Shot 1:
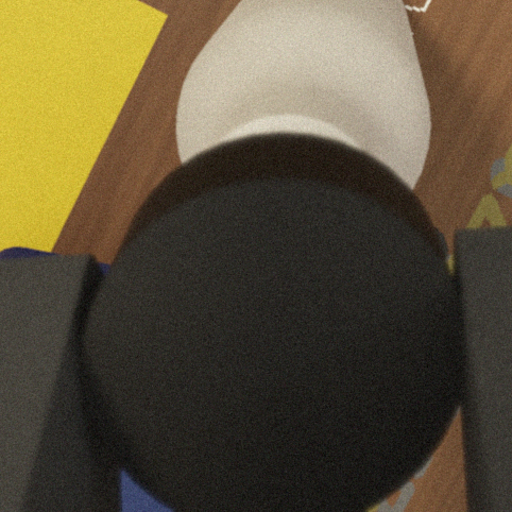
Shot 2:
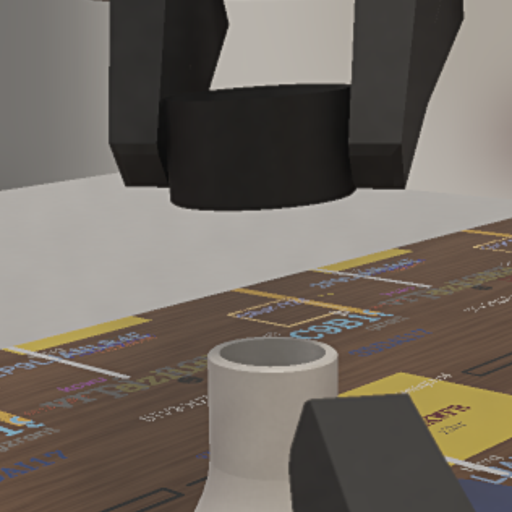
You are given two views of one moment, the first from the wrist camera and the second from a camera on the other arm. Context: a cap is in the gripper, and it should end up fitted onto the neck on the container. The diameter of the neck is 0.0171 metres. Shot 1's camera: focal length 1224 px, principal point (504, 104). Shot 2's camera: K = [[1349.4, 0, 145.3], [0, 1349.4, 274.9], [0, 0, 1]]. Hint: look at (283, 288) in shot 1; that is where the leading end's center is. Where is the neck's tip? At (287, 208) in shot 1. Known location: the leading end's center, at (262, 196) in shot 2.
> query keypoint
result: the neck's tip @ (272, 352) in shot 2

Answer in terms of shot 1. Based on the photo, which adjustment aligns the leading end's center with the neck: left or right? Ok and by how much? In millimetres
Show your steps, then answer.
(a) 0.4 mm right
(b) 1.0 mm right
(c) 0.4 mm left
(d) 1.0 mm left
Leading end at (283, 288), neck at (287, 208)
Gap along the axis ≈ 20.6 mm
Pushed straight on, it lands at (298, 207)
Its miss has a component of 10.8 px right
Scale that way ≈ 11.3 px/mm
Offset = 10.8 / 11.3 = 1.0 mm
Answer: d

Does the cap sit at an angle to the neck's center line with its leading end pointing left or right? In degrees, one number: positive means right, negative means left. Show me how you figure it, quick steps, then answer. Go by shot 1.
Leading end at (283, 288)
10 mm back along its center line: (281, 341)
If it were straight, that would be at (273, 342)
The difference has a component of 6.8 px right
At about 15.48 px/mm, that's 6.8 / 15.48 = 0.4 mm
Its rear end leans asin(0.4 / 10) = 2° that way, so its leading end points left
Answer: -2

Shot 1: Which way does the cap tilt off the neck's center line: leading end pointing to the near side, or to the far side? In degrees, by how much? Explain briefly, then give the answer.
Leading end at (283, 288)
10 mm back along its center line: (281, 341)
If it were straight, that would be at (273, 342)
The difference has a component of 1.9 px to the near side
At about 14.45 px/mm, that's 1.9 / 14.45 = 0.1 mm
Its rear end leans asin(0.1 / 10) = 1° that way, so its leading end points to the far side
Answer: 1° to the far side

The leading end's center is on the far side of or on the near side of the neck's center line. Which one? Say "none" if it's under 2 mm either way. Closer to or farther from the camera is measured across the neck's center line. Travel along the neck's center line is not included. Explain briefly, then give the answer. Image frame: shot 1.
Shot 1: leading end at (283, 288), neck at (287, 208)
Shot 2: leading end at (262, 196), neck at (272, 352)
Let g be the gap along the axis, d the offset away from shot 1's camera, and s the offset to the right in shot 1
s ≈ 1.0 mm
In shot 1 it looks 5.8 mm out along the axis: 0.29 g + 0.96 d - 0.01 s = 5.8
In shot 2 it looks 20.0 mm out along the axis: 0.97 g + 0.24 d + 0.11 s = 20.0
Solving: g = 20.5 mm, d = -0.2 mm
Answer: none
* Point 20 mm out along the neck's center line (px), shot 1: (270, 286)
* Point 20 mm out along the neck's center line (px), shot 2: (270, 201)
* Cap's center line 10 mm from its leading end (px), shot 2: (258, 118)
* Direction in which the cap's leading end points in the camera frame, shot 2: [0.07, 0.98, 0.19]
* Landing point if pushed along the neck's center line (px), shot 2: (264, 351)

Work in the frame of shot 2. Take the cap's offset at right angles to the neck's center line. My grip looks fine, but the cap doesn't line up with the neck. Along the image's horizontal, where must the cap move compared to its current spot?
To the right of it.
